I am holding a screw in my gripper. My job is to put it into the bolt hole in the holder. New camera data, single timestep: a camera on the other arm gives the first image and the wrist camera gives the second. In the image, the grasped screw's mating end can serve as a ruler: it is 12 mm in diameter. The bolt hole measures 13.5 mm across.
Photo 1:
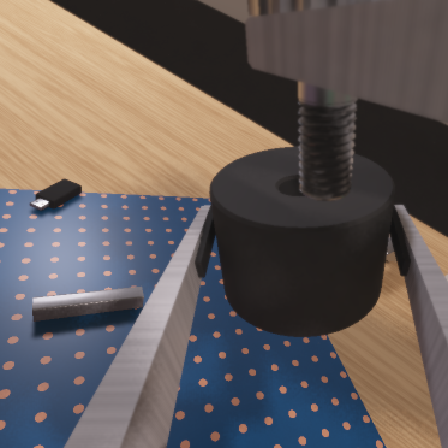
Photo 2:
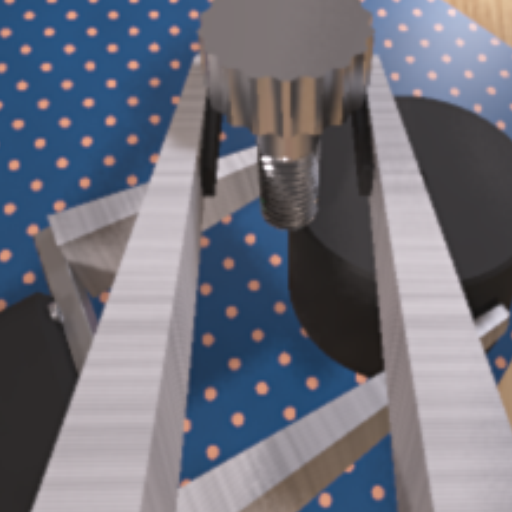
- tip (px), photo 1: (325, 189)
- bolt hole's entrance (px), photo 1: (299, 185)
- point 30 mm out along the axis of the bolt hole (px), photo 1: (298, 88)
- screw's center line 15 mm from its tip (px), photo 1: (326, 124)
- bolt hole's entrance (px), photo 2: (394, 181)
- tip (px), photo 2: (288, 208)
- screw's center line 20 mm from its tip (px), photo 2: (287, 139)
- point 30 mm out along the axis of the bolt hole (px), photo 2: (407, 87)
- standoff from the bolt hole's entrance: 15.0 mm
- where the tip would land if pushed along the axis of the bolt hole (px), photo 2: (289, 252)
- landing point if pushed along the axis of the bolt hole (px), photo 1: (323, 242)
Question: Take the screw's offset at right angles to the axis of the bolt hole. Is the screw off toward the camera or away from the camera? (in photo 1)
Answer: toward the camera
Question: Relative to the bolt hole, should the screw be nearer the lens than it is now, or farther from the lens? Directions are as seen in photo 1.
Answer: Farther
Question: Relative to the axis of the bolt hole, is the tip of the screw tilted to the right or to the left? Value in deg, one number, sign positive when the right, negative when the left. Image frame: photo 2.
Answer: +0.3
